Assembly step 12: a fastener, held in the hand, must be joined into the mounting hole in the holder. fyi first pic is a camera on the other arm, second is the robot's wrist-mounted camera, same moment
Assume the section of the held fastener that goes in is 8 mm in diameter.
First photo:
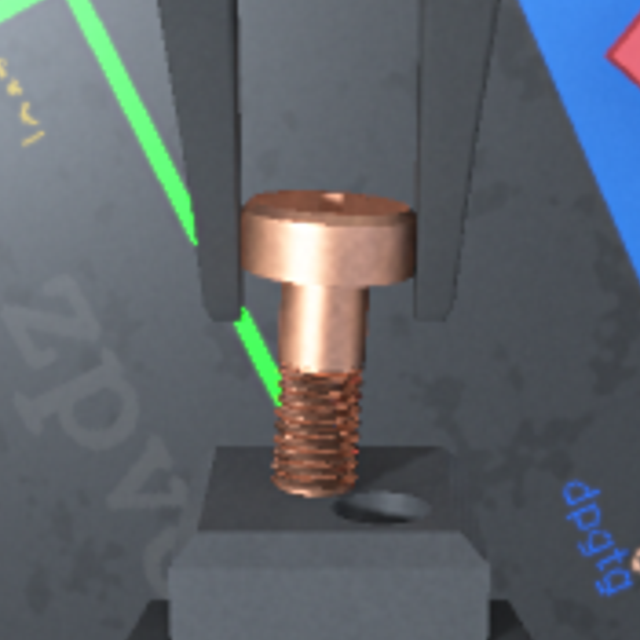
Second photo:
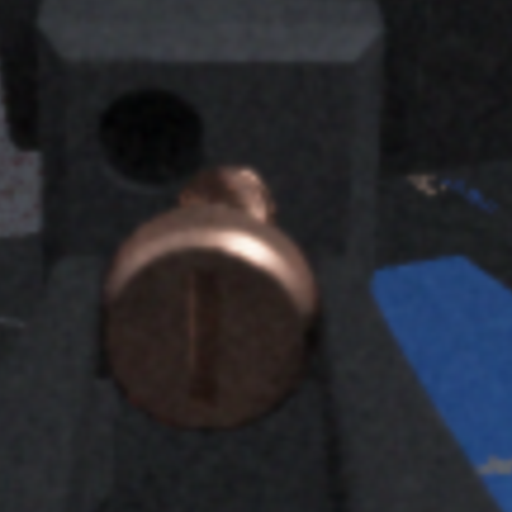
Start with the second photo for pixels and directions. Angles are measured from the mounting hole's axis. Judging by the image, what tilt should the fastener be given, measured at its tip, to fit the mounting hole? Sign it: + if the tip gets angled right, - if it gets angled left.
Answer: -3°

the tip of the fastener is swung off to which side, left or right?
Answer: right

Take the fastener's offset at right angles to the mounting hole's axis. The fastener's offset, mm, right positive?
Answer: 6.2 mm

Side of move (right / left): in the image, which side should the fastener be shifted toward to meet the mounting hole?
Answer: Left

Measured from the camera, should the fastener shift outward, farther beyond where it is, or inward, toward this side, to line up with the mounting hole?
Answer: Inward

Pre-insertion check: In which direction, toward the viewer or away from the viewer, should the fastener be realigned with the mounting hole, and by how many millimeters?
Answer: Toward the viewer, 5.5 mm
